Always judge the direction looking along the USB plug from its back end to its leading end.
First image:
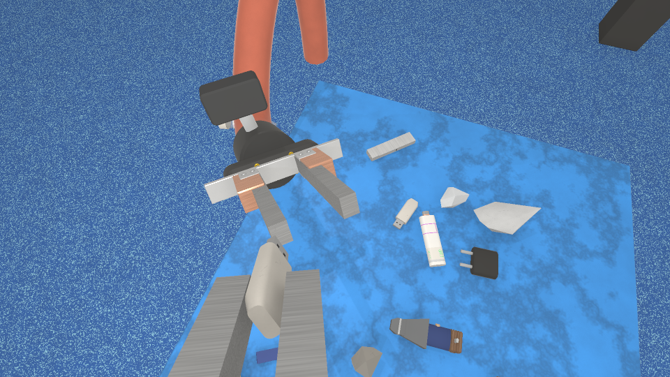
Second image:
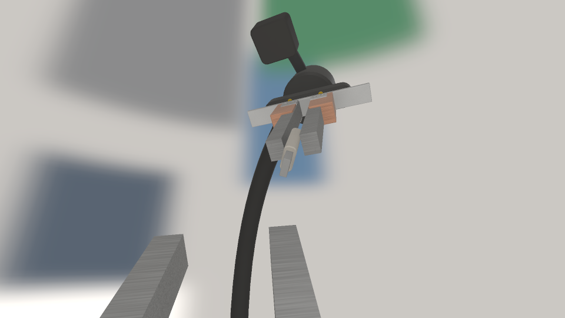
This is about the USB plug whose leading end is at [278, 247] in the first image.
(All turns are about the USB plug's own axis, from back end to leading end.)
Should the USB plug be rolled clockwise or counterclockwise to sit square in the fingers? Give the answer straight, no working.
Clockwise
